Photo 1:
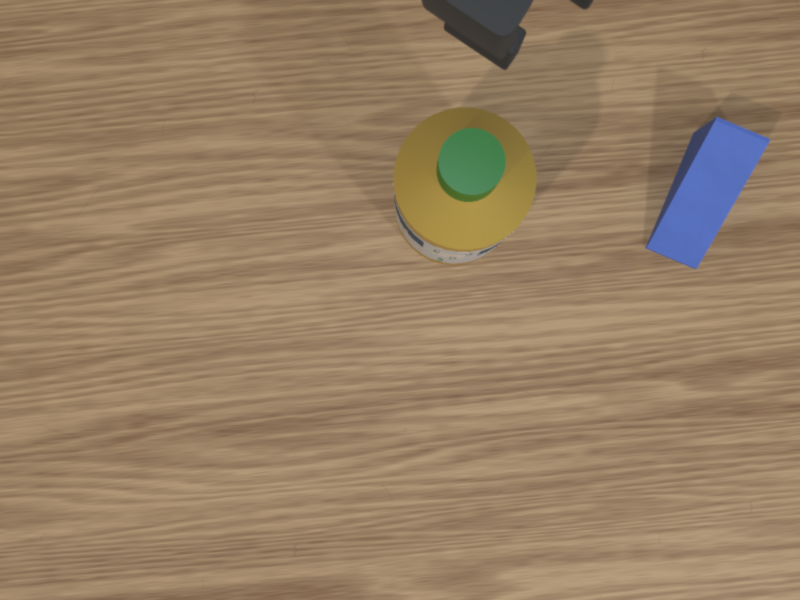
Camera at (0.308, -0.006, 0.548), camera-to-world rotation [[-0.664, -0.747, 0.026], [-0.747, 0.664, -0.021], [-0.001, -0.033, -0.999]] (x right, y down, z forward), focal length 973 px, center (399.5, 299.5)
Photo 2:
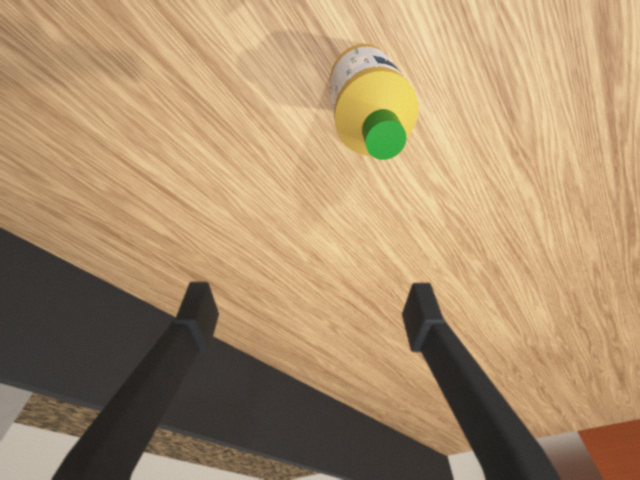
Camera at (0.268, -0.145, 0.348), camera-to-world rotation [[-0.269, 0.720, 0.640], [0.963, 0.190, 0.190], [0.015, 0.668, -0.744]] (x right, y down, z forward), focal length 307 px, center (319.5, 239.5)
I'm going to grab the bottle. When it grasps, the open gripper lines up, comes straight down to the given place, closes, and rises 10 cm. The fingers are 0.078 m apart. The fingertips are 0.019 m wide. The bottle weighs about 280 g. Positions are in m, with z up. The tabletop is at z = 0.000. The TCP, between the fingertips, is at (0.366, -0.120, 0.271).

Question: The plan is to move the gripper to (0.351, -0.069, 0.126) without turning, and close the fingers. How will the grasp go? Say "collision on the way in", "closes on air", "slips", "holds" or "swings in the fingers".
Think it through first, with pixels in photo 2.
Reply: Open fingertips: (331, 142) and (433, 144)
Their height above the table: 0.126 m
Way in: clear.
The fingers overlap it by 0.021 m from their tips.
Width at the pads: 0.027 m
Once gripped, the pads press on it about 5° from head-on.
Weight: about 280 g
Center of mass: (368, 99), 0.009 m horizontally from the middle of where it's gripped
The pads can hold that.
Answer: holds
